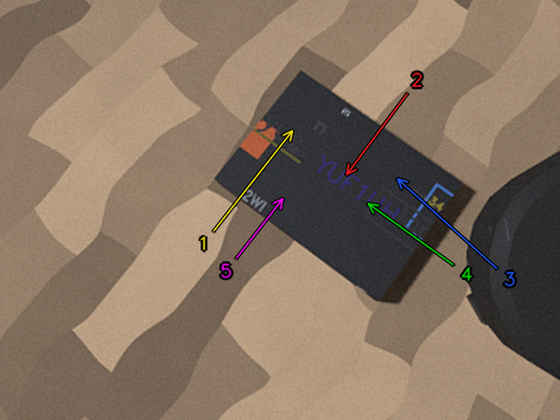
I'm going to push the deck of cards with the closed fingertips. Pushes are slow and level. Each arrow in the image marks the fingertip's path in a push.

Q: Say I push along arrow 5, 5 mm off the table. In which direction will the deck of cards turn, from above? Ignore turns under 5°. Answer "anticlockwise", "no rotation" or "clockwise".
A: clockwise
